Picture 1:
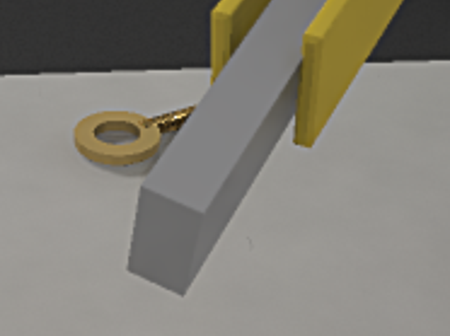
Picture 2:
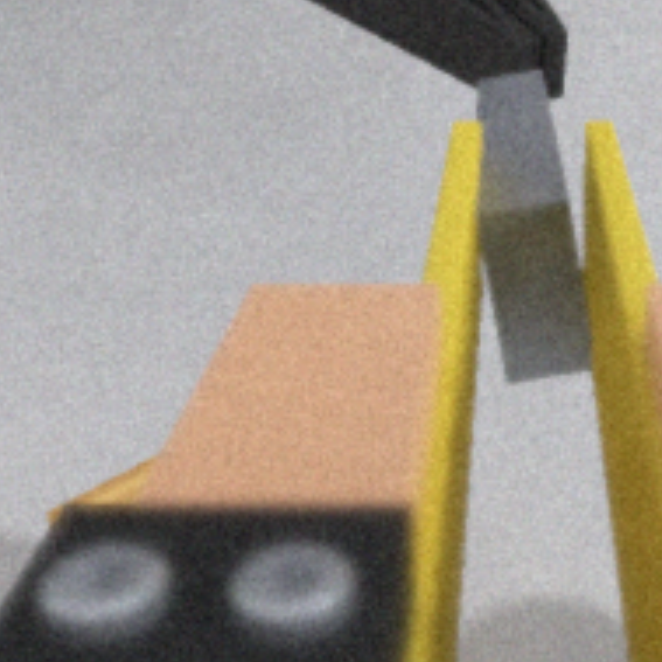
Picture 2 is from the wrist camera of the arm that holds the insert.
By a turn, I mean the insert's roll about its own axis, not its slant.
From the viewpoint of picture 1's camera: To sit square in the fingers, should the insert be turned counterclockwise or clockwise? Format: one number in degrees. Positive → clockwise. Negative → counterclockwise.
-10
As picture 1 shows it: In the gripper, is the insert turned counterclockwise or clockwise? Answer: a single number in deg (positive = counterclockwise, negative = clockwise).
-10
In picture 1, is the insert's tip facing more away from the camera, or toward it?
toward
